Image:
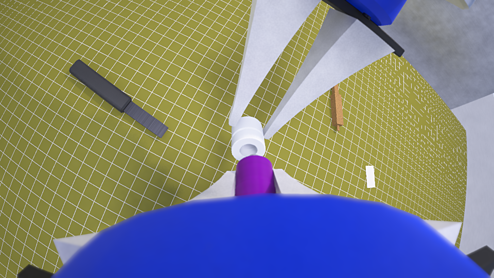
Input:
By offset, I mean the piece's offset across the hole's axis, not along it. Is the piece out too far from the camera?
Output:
No

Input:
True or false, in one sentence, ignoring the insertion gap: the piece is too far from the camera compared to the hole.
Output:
False, it is not too far from the camera.

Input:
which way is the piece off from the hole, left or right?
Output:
right
